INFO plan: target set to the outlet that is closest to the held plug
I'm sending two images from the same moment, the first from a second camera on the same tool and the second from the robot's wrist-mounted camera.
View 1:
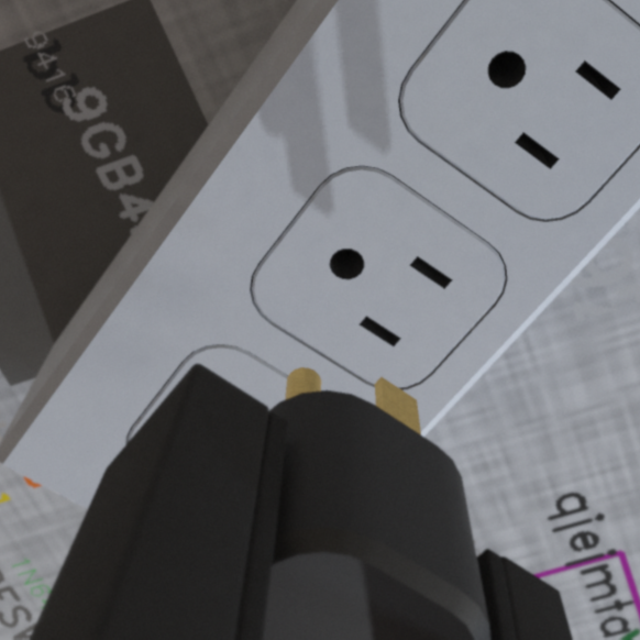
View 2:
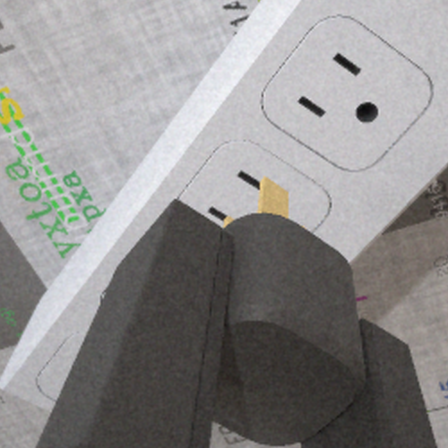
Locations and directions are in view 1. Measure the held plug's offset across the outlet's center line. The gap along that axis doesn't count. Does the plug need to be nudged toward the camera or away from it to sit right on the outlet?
Toward it
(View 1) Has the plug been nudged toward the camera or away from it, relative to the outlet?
Away from it
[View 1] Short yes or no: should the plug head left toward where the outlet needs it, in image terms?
No
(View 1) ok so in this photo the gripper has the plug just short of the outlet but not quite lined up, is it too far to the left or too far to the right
too far to the left
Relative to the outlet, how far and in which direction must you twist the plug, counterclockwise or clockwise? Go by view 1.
Twist it 2° counterclockwise.
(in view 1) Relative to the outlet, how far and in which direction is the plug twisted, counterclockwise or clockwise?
It's twisted 2° clockwise.
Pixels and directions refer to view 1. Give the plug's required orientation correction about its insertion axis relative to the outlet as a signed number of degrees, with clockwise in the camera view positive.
-2°
